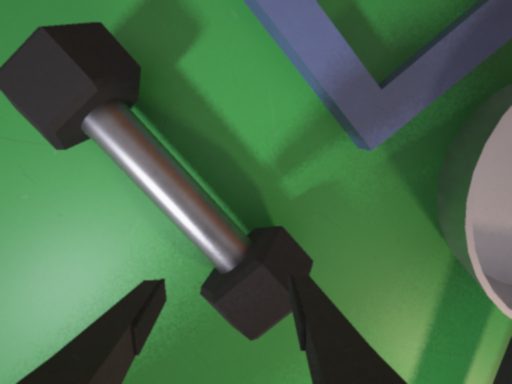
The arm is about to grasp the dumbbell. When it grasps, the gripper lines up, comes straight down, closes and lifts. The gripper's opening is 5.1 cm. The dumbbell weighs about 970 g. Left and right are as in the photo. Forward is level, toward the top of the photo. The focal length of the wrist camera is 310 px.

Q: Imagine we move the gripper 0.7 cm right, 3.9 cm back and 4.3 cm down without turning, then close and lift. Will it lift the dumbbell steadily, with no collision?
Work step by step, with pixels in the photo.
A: Open fingertips: (203, 312) and (291, 310)
Their height above the table: 2.3 cm
Way in: clear.
The fingers overlap it by 2.9 cm from their tips.
They meet a corner or a slope.
That's too steep for friction to hold.
Answer: No
